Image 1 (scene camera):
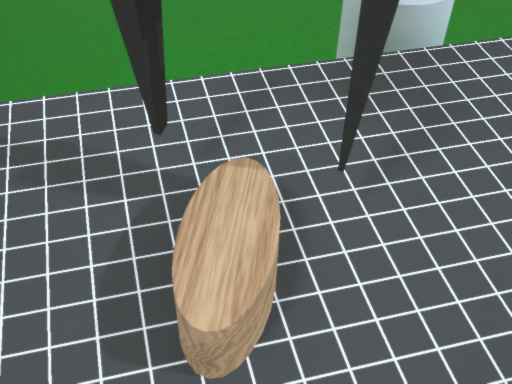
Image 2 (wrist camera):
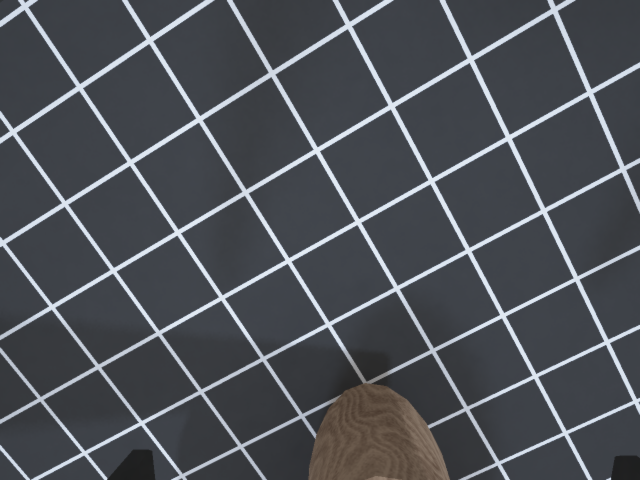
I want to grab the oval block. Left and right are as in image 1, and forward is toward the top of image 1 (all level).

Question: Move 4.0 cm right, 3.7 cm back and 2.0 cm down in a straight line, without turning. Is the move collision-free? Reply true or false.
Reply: false
